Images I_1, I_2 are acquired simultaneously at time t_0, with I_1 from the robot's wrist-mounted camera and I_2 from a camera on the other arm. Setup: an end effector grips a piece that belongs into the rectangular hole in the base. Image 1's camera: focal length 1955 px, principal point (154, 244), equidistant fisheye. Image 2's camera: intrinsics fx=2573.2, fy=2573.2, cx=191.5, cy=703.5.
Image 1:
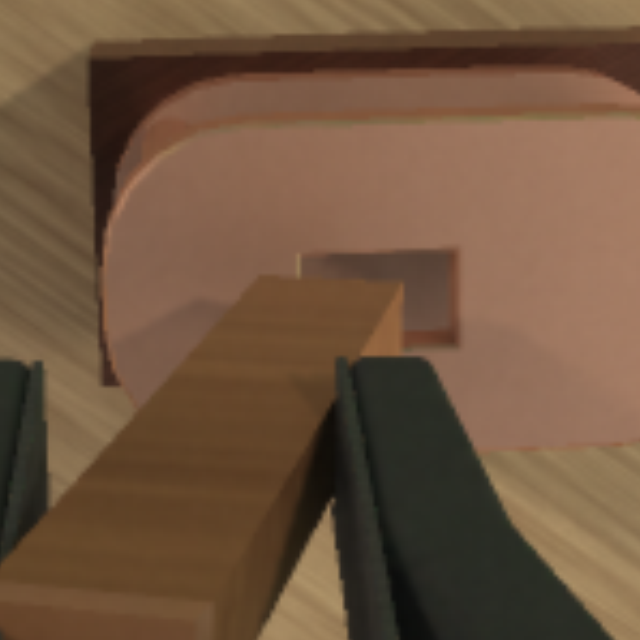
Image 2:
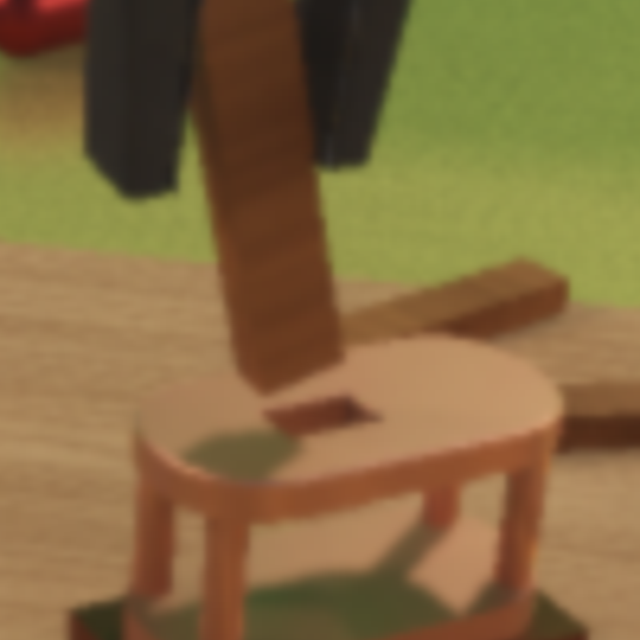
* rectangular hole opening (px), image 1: (379, 301)
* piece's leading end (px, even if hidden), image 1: (332, 316)
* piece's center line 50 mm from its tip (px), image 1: (160, 564)
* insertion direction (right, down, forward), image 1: [0.02, -0.21, 0.98]
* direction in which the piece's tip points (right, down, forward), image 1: [0.26, -0.22, 0.94]
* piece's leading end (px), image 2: (291, 372)
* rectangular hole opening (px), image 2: (320, 414)
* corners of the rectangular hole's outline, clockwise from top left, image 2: (257, 410), (347, 391), (382, 418), (291, 438)
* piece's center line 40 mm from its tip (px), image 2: (240, 53)
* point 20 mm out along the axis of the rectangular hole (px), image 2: (334, 254)
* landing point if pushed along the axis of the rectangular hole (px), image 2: (287, 419)
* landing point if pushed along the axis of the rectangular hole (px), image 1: (326, 297)

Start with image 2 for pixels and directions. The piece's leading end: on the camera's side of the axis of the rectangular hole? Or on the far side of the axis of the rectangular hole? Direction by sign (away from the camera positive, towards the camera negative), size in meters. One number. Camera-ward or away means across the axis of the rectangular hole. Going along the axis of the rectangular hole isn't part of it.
-0.0019

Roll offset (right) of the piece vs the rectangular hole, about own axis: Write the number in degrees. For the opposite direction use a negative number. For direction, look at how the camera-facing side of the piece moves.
-1

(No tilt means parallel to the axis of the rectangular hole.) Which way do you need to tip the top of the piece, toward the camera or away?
away

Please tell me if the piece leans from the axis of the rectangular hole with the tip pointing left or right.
right

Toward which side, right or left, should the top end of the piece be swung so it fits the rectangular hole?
right

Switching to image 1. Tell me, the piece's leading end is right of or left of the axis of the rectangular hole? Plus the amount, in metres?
left, 0.0041 m
